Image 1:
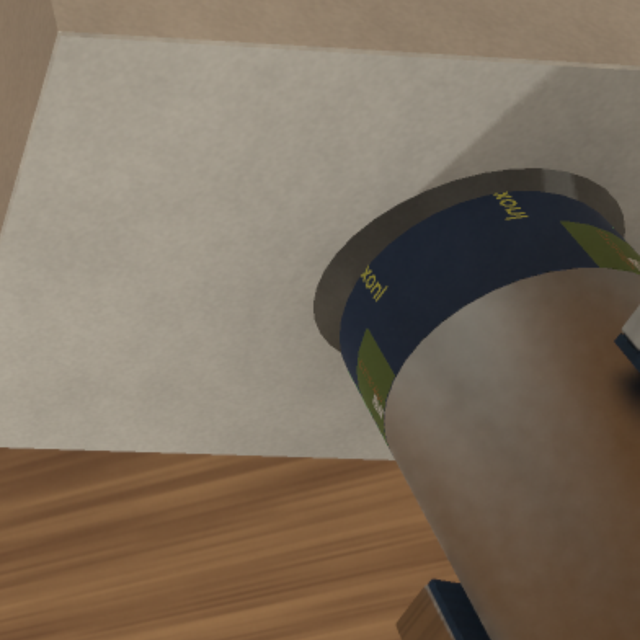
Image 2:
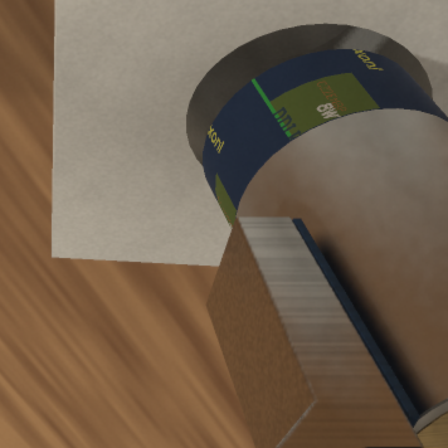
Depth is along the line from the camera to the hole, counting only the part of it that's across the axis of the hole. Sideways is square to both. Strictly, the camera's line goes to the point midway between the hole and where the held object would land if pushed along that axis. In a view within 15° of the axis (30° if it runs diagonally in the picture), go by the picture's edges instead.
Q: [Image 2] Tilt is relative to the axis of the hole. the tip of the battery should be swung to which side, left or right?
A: right
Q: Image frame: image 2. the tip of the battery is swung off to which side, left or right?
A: left
